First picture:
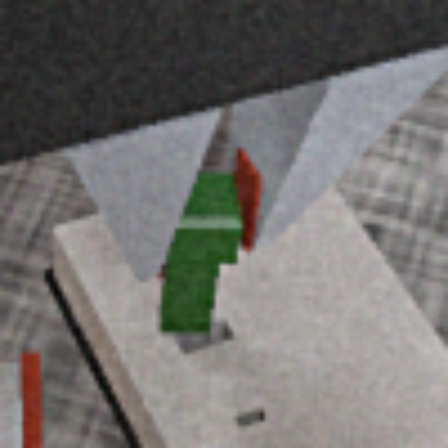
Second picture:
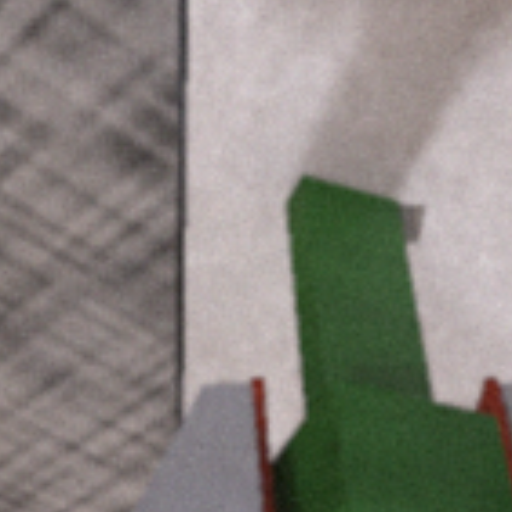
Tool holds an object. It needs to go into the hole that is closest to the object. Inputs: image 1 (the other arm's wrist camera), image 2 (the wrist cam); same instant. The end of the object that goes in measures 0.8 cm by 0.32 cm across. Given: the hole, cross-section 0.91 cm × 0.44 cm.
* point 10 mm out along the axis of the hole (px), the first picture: (207, 296)
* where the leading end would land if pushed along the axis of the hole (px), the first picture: (184, 326)
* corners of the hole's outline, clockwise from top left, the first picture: (171, 334), (223, 317), (235, 338), (183, 355)
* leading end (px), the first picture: (184, 325)
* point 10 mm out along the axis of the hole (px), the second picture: (374, 324)
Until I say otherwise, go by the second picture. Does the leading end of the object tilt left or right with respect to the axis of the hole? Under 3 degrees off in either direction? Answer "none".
none
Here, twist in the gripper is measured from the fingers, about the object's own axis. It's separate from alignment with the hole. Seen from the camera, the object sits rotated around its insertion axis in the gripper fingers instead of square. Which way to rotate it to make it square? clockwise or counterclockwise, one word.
counterclockwise
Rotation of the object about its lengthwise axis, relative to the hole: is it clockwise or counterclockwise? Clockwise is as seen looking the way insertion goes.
clockwise
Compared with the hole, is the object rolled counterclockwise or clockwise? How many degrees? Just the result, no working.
clockwise, 20 degrees
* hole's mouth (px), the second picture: (364, 222)
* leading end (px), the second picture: (341, 199)
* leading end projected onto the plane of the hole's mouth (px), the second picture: (340, 196)
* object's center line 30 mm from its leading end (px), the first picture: (200, 198)
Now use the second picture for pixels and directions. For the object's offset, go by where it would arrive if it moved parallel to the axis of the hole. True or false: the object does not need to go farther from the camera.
False
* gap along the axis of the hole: 0 mm
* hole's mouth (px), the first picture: (203, 336)
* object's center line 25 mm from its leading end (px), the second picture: (380, 489)
